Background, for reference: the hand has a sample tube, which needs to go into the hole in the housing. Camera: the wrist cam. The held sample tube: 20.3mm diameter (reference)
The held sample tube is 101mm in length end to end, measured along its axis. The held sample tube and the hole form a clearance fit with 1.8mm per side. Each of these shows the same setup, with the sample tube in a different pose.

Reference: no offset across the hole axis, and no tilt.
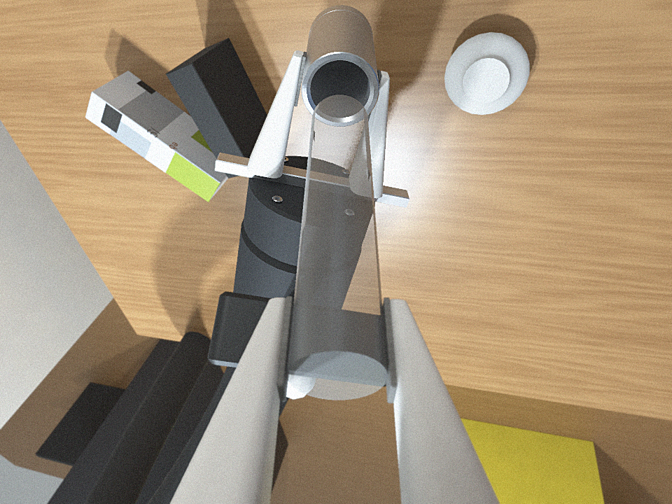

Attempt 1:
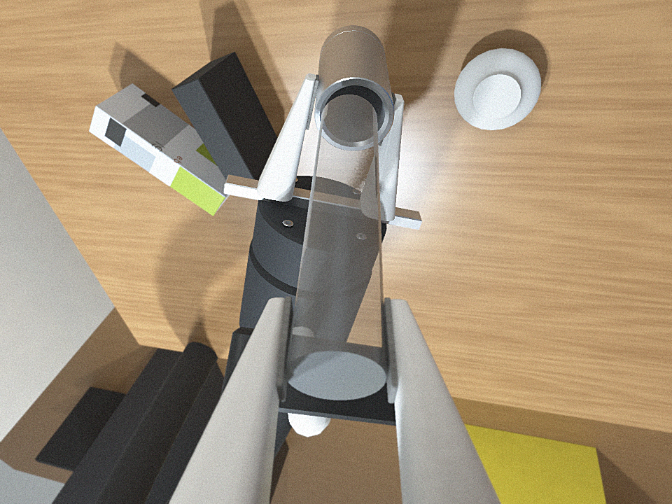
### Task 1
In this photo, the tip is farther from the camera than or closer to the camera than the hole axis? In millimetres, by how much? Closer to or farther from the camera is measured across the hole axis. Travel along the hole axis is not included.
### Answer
5 mm closer
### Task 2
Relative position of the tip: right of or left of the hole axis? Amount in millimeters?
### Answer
2 mm left
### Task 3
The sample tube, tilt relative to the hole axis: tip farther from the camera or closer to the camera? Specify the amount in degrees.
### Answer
0°
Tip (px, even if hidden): (349, 119)
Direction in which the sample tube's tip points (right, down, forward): [0.05, -0.72, 0.69]
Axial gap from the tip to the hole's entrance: 11 mm

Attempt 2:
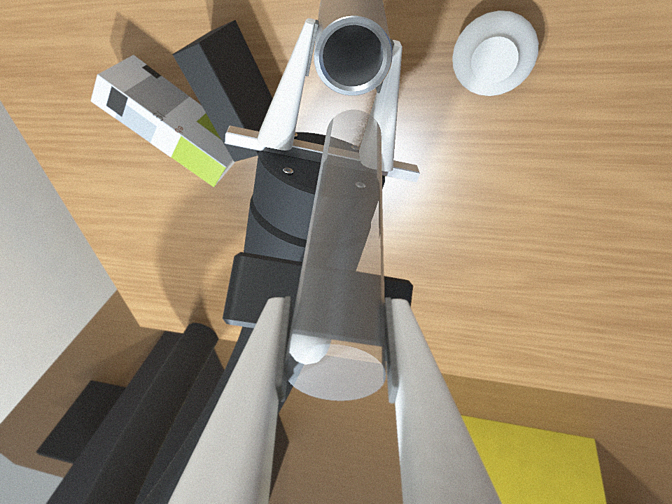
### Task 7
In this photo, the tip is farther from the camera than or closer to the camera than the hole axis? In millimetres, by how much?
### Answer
15 mm farther
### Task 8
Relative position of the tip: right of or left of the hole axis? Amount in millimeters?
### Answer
1 mm left
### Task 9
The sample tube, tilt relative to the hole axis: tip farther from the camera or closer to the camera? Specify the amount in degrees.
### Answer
4° farther
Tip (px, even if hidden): (353, 134)
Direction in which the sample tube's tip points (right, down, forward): [0.07, -0.67, 0.74]
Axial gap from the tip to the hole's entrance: 30 mm

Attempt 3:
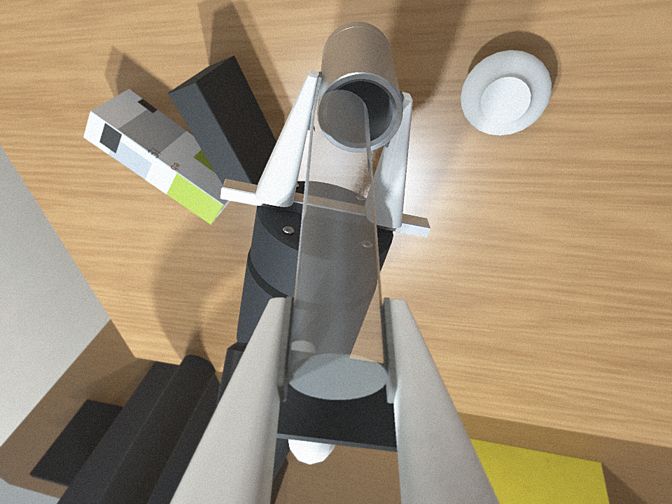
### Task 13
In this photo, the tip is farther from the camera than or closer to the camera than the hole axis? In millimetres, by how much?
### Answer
1 mm closer
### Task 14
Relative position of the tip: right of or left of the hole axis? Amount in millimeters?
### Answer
7 mm left
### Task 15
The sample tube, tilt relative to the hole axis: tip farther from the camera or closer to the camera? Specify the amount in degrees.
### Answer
3° closer
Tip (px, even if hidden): (339, 115)
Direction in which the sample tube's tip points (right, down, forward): [0.01, -0.74, 0.67]
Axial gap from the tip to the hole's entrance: 1 mm

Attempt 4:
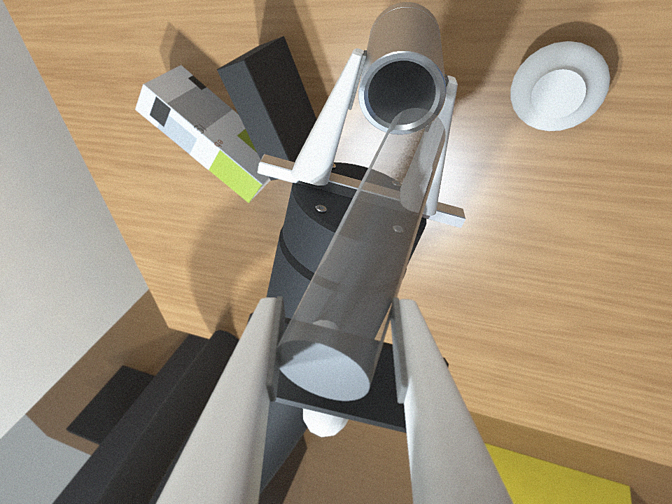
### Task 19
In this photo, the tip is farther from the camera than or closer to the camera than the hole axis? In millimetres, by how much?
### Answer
11 mm farther
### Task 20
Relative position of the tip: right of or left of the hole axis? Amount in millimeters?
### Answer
6 mm right
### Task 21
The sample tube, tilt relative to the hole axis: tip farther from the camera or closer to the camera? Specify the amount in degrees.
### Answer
2° farther
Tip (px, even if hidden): (417, 133)
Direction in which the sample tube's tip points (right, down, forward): [0.32, -0.66, 0.68]
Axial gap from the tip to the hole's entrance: 7 mm

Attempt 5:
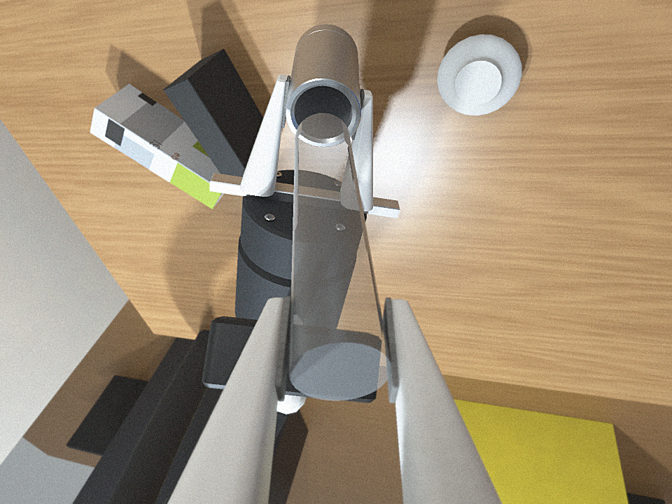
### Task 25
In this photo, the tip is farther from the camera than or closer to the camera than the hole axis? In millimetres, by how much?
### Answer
2 mm closer
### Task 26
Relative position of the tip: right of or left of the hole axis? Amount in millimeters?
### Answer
0 mm
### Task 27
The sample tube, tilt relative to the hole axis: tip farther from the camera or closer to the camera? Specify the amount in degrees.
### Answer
7° farther
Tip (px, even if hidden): (322, 138)
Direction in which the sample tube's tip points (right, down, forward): [-0.06, -0.66, 0.75]
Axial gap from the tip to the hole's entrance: 20 mm

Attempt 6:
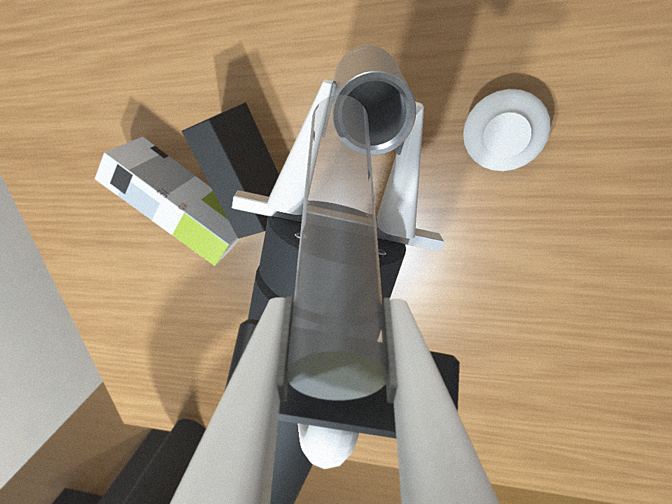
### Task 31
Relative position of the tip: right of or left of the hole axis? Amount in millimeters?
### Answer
13 mm left
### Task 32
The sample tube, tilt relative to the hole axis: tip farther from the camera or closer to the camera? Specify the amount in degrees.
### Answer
12° closer
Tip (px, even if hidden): (339, 120)
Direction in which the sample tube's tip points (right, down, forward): [0.01, -0.72, 0.69]
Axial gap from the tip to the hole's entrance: 4 mm
